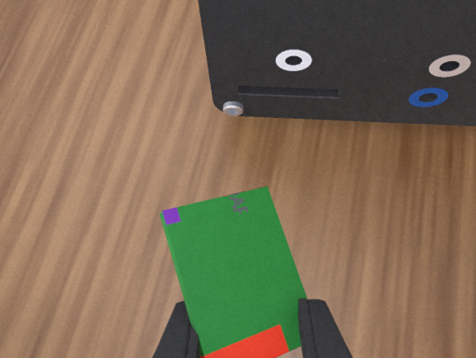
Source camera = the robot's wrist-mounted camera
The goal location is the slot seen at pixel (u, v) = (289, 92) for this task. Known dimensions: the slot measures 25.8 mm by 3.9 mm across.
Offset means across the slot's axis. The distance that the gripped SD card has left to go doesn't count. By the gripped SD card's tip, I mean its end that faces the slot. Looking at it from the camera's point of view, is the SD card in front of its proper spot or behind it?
front
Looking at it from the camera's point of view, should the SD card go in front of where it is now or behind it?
behind
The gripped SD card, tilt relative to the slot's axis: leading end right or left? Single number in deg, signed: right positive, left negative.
-22
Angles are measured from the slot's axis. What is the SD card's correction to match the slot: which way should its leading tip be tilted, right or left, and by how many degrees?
Right, 22 degrees
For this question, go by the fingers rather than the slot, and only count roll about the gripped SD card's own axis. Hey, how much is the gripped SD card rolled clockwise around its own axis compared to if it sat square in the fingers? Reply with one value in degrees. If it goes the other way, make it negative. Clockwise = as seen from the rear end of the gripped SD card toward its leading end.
+26
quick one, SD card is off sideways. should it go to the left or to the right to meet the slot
to the right
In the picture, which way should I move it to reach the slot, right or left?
right
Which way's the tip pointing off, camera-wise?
Toward the camera.
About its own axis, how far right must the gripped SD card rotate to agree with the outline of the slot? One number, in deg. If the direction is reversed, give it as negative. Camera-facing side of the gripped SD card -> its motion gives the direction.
-25
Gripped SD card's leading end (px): (215, 198)
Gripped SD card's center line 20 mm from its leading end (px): (247, 296)
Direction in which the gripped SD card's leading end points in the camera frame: [-0.31, -0.92, 0.25]
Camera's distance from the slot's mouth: 12.1 cm
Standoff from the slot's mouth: 33.7 mm
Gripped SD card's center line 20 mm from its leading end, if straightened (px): (207, 301)
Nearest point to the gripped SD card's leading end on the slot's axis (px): (286, 220)
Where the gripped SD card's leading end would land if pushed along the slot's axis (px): (227, 60)
